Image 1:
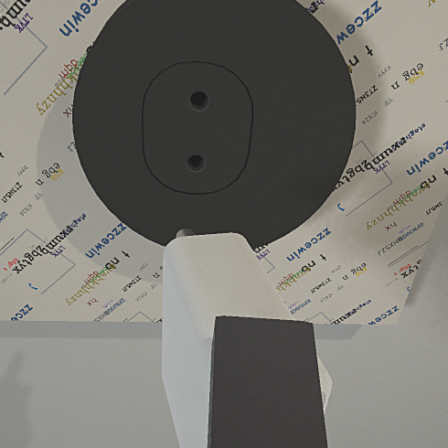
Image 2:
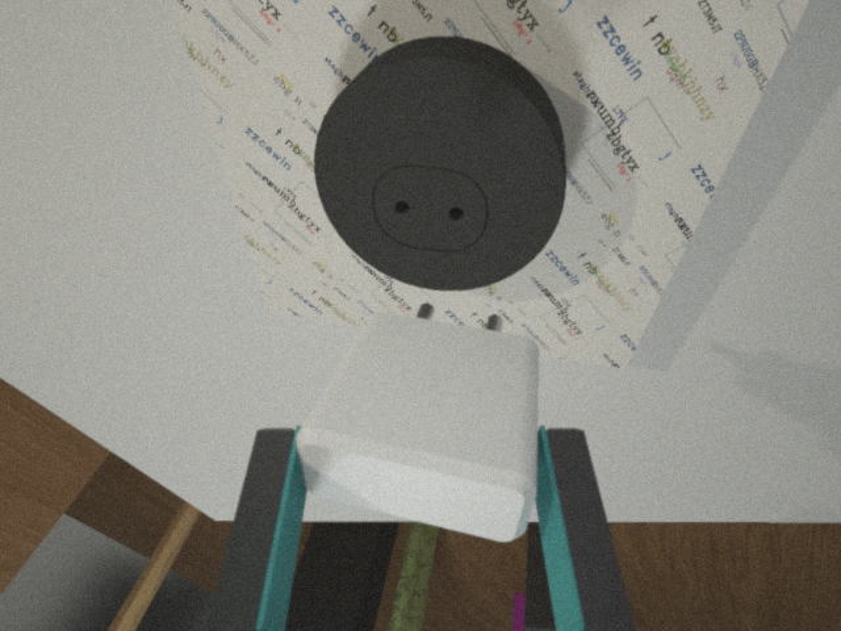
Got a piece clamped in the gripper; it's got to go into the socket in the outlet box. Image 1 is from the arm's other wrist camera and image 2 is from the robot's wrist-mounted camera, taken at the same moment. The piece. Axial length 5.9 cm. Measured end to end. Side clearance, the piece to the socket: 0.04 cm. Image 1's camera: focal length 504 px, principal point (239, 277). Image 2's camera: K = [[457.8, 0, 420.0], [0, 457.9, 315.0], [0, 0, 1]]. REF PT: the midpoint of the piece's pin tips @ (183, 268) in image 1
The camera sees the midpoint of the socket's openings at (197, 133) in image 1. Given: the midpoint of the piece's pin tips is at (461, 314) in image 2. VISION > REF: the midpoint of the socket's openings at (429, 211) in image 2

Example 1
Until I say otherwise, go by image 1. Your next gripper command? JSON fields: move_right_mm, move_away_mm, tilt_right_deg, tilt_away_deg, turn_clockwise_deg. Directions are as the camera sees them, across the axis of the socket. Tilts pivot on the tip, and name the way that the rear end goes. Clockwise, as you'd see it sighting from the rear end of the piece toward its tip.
{"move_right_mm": 5.4, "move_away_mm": -17.4, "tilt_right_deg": -12, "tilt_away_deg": 1, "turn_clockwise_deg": 0}
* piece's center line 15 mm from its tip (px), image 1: (197, 305)
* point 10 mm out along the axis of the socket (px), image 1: (198, 146)
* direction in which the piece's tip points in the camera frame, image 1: [-0.30, -0.57, 0.77]
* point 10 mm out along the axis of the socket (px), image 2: (423, 227)
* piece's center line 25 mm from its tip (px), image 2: (444, 369)
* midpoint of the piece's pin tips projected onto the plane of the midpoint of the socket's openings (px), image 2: (479, 227)
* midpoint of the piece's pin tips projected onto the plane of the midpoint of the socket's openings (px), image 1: (182, 187)
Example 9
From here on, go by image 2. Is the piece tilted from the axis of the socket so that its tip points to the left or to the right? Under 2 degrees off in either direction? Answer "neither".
right
